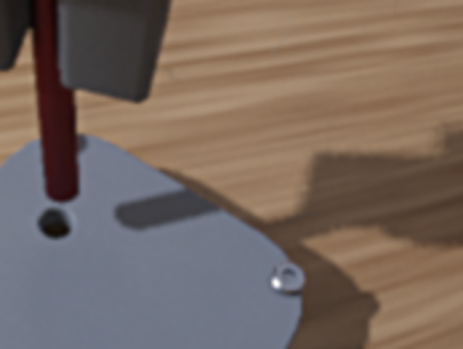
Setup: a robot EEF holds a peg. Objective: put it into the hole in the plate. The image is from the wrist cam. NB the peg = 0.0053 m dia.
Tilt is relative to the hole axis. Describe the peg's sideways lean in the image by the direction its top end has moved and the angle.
Left, 5°

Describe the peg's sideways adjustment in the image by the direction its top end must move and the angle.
Right, 5°

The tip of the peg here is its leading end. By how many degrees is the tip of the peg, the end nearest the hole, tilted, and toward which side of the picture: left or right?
5° to the right

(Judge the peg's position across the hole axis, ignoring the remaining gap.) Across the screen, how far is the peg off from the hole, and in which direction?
0.7 mm to the right

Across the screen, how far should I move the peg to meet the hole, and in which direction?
0.7 mm to the left

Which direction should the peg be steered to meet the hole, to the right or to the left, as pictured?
It should be steered to the left.

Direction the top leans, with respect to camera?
Away from the camera.

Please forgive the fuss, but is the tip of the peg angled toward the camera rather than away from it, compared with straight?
Yes
